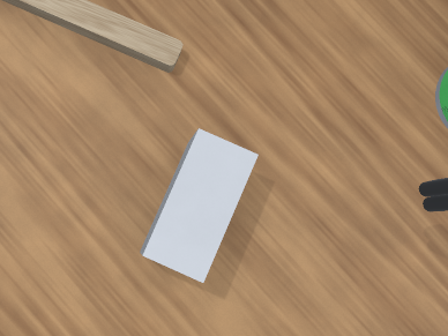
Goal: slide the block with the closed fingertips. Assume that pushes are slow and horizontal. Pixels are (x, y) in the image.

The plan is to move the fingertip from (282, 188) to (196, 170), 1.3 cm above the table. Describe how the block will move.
It slides, and turns counterclockwise by about 40° (seen from above).
